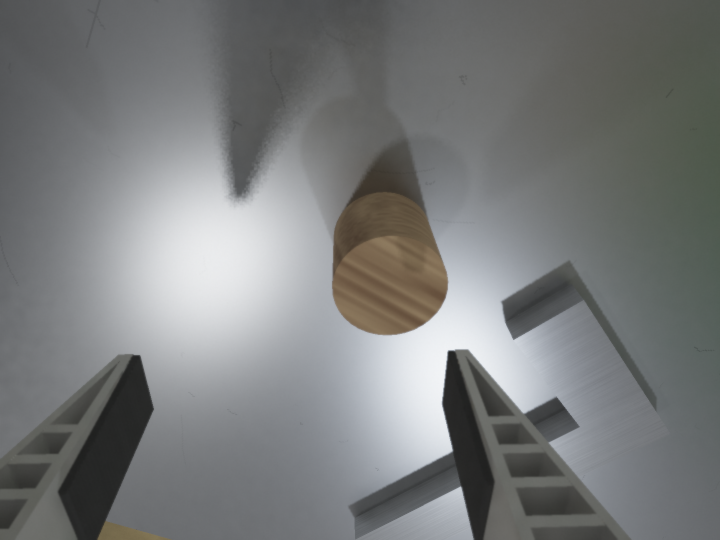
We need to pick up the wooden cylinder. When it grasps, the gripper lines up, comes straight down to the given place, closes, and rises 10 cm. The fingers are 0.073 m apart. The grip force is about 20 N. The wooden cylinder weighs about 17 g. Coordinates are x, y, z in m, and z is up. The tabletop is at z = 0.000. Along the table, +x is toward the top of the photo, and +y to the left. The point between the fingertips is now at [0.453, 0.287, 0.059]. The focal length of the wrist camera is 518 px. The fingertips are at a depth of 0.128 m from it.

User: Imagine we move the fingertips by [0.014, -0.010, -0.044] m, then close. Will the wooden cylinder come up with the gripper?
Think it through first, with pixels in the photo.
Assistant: Open fingertips: [217, 248] and [454, 246]
Their height above the table: 0.015 m
Way in: clear.
The fingers overlap it by 0.018 m from their tips.
Width at the pads: 0.032 m
Once gripped, the pads press on it head-on.
Weight: about 17 g
Center of mass: [385, 261], 0.004 m horizontally from the middle of where it's gripped
The pads can hold that.
Answer: Yes

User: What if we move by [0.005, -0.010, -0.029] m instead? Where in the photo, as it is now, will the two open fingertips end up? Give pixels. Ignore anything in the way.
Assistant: [212, 300] and [463, 297]

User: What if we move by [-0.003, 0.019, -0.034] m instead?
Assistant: [123, 316] and [363, 313]

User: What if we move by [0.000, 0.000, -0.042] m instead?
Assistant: [190, 292] and [421, 289]

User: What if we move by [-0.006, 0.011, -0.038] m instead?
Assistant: [156, 316] and [388, 313]

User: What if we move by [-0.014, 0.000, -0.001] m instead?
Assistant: [160, 420] and [439, 415]

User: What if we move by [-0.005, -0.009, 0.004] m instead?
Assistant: [181, 410] and [479, 404]

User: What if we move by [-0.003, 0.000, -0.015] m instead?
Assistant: [167, 354] and [433, 350]
